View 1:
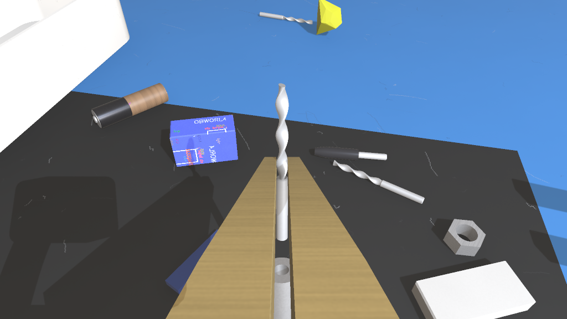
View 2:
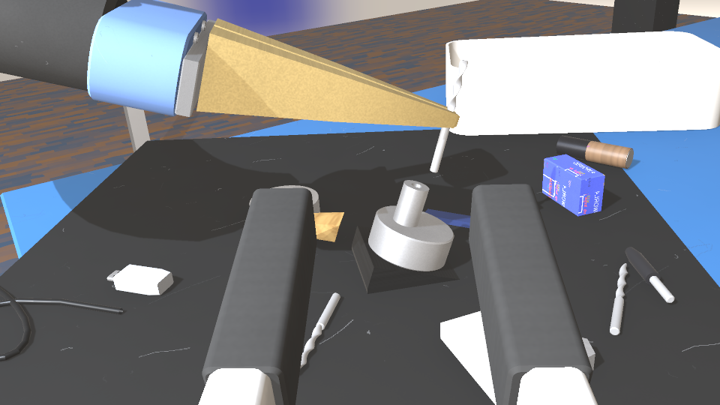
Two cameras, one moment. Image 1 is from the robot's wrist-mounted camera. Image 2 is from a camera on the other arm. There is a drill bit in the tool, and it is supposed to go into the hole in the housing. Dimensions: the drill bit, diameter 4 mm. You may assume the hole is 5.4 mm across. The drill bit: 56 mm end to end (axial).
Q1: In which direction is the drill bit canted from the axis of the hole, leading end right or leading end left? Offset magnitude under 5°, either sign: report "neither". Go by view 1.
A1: neither
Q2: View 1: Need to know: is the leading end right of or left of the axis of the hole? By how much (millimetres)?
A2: 0 mm
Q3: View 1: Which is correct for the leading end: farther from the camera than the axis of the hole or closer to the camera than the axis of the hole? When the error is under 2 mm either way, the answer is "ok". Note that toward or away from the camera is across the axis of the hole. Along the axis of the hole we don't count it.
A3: farther
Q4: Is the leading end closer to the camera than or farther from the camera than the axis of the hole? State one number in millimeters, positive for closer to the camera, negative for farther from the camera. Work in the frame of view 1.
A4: -6
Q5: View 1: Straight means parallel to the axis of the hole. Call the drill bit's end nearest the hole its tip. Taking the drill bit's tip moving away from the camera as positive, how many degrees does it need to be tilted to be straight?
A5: -2°
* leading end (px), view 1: (281, 238)
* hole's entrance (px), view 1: (281, 269)
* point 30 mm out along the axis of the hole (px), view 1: (281, 197)
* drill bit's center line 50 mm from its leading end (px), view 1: (281, 106)
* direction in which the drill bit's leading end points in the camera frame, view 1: [0.00, 0.89, 0.47]
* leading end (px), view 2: (433, 171)
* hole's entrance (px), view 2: (416, 185)
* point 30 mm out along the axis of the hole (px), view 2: (434, 129)
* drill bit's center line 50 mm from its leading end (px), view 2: (460, 73)
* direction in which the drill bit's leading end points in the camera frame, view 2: [-0.21, 0.91, 0.36]
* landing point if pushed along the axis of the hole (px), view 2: (428, 188)
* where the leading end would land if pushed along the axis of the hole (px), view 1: (282, 258)
